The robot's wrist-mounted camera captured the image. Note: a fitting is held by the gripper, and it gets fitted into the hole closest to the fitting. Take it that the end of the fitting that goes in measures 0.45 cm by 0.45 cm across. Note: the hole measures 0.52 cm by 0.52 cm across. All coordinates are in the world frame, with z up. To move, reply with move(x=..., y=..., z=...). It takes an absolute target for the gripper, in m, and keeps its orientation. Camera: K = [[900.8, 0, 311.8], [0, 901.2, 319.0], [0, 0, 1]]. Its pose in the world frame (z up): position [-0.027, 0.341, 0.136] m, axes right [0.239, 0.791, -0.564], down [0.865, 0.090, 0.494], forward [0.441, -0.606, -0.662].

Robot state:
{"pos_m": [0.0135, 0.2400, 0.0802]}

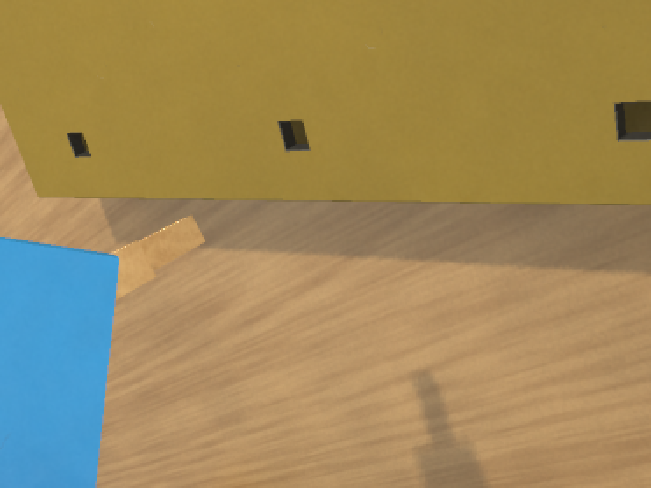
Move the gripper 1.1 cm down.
move(x=0.0135, y=0.2400, z=0.0692)
